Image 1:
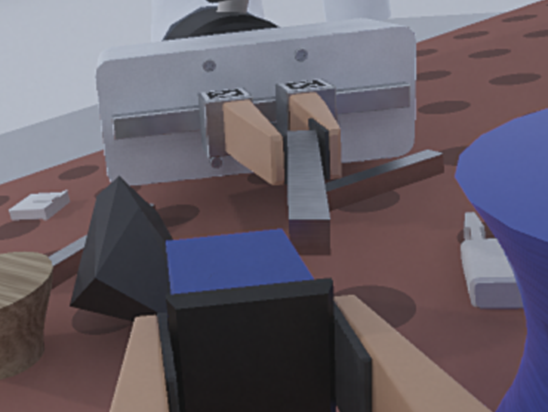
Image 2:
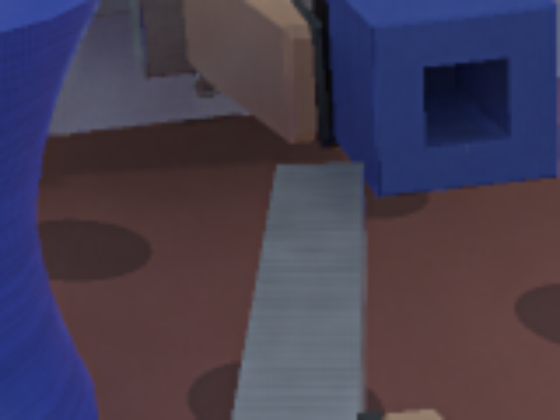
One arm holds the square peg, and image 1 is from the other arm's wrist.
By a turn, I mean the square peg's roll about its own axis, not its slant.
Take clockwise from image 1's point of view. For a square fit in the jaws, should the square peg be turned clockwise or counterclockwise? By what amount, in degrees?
0°

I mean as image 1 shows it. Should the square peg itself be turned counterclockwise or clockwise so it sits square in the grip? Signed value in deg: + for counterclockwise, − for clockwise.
0
